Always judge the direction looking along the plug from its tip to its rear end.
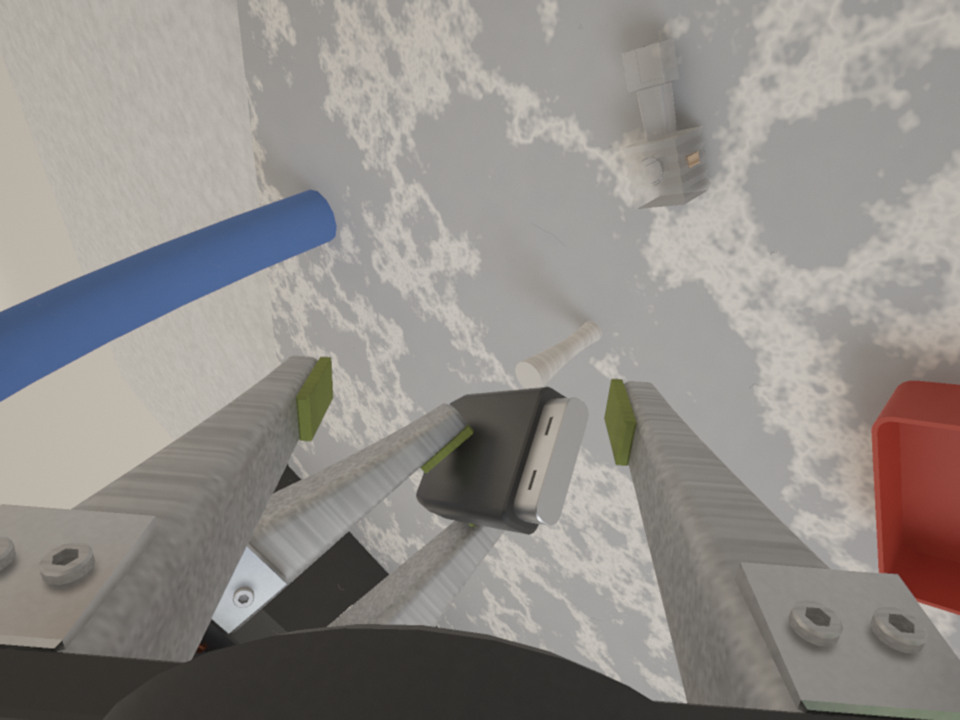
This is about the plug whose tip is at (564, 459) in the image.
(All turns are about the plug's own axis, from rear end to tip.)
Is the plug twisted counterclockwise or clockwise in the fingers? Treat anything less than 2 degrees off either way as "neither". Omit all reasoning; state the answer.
counterclockwise
